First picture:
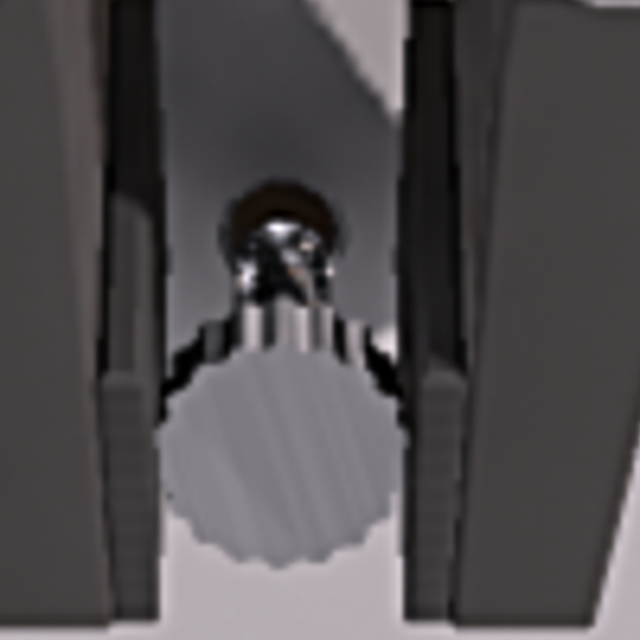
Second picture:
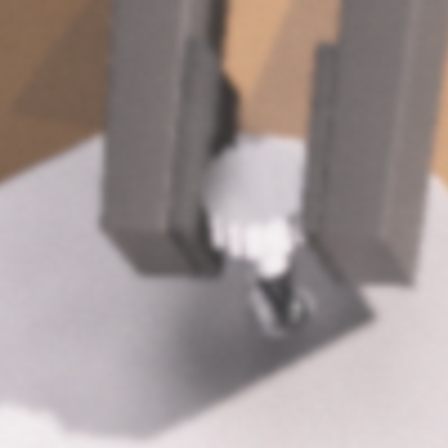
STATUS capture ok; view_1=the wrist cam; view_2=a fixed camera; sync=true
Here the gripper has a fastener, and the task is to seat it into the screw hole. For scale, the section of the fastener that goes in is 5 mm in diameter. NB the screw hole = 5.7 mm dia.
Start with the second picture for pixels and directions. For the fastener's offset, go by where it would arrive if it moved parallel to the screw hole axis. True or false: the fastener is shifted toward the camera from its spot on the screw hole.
True

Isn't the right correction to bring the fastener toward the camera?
No
